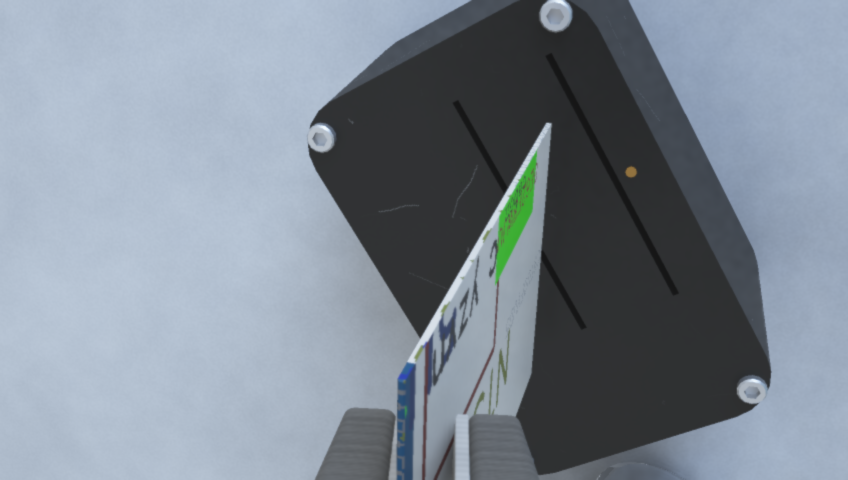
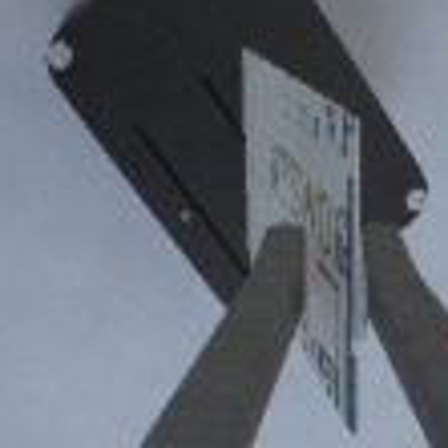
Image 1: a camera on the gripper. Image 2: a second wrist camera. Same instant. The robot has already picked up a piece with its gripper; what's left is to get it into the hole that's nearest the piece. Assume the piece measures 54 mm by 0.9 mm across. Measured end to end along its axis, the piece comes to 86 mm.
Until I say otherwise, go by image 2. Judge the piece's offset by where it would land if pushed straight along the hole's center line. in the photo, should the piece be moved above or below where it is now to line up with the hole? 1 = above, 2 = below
2

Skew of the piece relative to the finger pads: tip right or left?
Left

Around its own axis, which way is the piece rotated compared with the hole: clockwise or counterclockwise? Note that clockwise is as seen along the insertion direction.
Clockwise

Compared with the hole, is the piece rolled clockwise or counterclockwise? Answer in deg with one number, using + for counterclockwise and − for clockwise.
-32

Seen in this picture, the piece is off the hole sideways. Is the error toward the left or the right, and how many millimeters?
Toward the left, 5 mm

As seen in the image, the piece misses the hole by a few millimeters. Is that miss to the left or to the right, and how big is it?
To the left, 5 mm

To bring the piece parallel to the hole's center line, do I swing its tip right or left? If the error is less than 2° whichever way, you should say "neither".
Right
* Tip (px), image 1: (538, 255)
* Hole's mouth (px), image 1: (521, 218)
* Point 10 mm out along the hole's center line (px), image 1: (513, 240)
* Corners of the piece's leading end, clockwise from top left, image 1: (546, 129), (551, 130), (531, 367), (527, 366)
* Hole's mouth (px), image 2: (261, 162)
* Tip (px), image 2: (247, 157)
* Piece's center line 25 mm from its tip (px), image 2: (270, 184)
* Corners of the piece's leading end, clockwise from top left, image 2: (242, 54), (246, 53), (252, 255), (249, 255)
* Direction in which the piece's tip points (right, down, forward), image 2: [-0.26, -0.30, 0.92]
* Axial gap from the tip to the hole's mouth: 8 mm
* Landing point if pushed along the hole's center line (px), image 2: (243, 150)
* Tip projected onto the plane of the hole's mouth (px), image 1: (544, 238)
